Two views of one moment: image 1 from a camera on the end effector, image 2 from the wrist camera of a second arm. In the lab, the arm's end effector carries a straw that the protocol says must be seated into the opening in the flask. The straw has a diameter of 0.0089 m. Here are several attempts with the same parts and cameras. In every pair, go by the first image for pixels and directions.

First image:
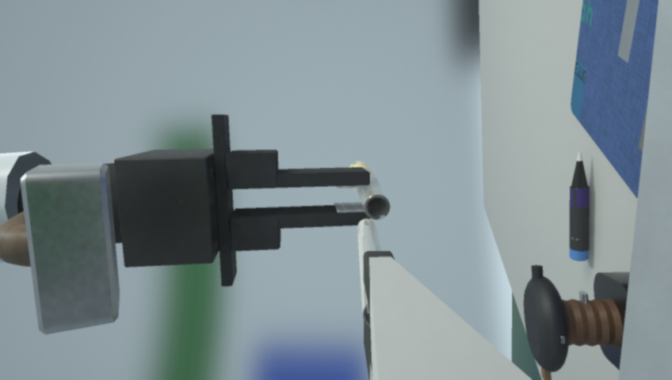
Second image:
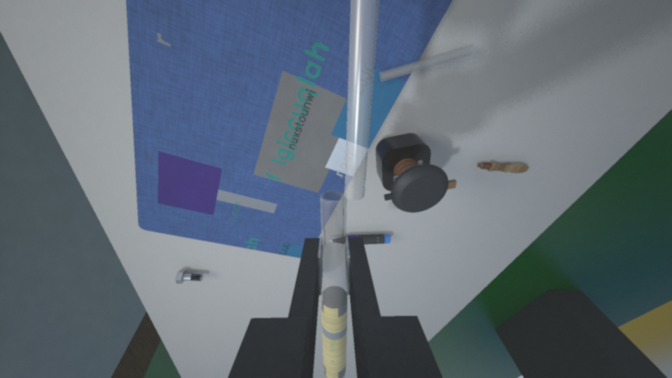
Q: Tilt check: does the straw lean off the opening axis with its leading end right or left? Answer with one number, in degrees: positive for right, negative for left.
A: 2
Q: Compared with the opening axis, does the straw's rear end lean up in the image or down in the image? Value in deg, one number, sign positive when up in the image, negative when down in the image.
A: -1
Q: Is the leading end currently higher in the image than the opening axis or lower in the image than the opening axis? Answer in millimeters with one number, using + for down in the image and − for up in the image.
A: 9.5
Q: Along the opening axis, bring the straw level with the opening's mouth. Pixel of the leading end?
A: [366, 226]
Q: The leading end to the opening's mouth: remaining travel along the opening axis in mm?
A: 2.5 mm

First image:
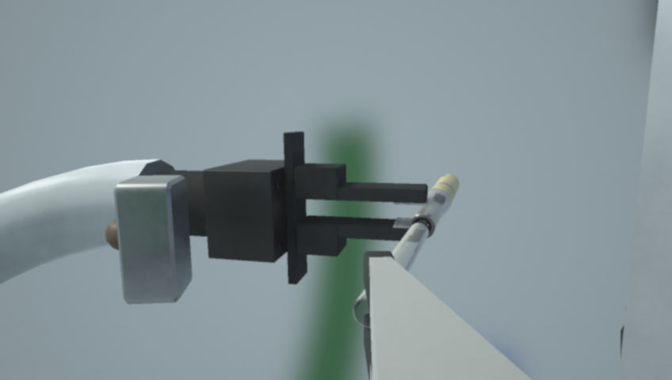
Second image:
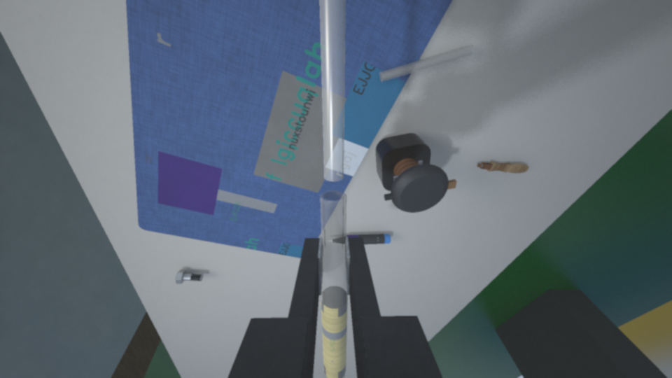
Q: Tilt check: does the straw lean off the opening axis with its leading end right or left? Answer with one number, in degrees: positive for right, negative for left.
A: 0
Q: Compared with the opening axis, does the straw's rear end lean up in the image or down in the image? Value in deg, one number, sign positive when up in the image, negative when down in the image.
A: 0
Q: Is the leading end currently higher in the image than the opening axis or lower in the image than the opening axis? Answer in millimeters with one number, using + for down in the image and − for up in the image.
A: 0.3
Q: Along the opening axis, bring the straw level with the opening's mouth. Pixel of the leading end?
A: [421, 227]
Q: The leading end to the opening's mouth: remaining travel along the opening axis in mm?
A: 9.0 mm

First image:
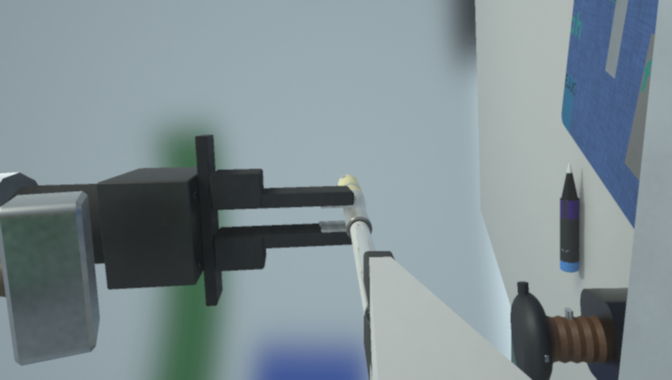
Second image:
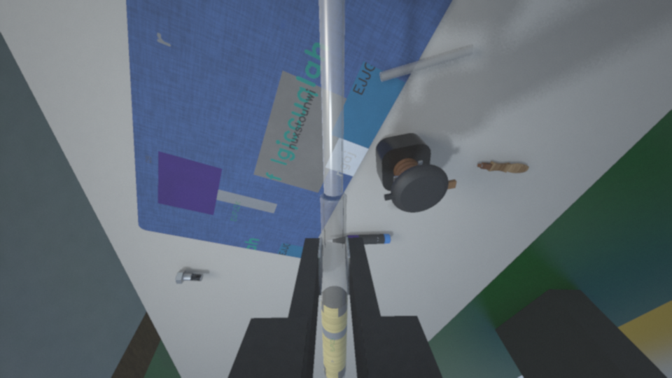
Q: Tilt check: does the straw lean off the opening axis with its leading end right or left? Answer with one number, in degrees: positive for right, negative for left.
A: 0
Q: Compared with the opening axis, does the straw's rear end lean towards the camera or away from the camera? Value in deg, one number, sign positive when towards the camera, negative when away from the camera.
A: 0
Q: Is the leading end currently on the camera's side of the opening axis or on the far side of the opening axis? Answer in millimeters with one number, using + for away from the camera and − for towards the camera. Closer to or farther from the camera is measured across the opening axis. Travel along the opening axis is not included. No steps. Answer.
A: 0.0
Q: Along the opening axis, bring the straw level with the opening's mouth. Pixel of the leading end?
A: [359, 229]
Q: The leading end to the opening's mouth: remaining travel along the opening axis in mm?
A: 1.8 mm
